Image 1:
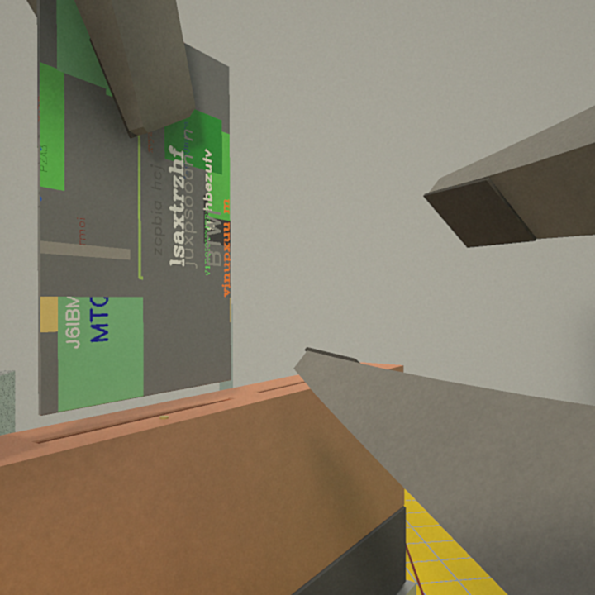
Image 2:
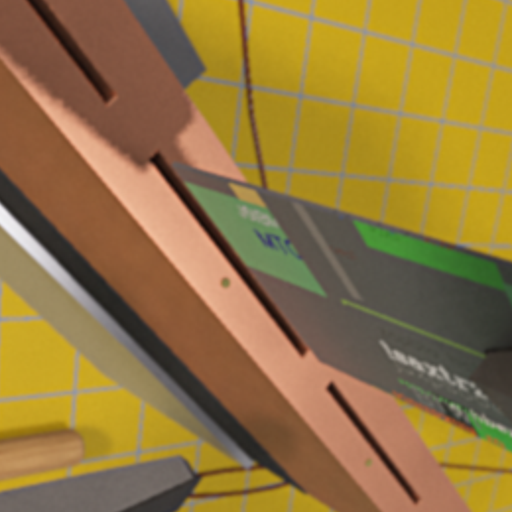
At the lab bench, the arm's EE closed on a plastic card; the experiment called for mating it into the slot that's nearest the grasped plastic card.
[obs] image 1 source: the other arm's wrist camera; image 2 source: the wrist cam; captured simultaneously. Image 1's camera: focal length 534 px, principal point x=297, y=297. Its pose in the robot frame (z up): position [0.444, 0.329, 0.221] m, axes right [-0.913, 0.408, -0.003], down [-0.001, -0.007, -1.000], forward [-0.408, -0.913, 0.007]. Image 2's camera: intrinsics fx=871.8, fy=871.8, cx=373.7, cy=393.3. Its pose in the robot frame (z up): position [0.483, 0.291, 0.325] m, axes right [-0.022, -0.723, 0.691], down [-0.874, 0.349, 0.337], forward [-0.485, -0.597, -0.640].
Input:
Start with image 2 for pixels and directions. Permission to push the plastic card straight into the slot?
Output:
Yes. It's lined up and straight, so guide it straight in.
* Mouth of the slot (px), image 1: x=151, y=416
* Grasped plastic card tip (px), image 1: x=152, y=394
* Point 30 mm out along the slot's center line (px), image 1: x=151, y=286
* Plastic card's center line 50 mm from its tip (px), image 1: x=150, y=179
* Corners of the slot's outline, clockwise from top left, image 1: x=34, y=441, x=227, y=397, x=233, y=398, x=41, y=442
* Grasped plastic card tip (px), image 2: x=255, y=273
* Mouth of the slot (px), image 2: x=239, y=266
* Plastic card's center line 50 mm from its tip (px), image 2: x=459, y=355
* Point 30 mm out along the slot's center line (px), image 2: x=346, y=310
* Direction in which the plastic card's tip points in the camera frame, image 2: [-0.69, -0.33, 0.64]
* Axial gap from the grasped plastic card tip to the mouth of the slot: 4.9 mm
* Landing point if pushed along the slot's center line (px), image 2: x=239, y=267
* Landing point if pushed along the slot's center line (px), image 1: x=152, y=416
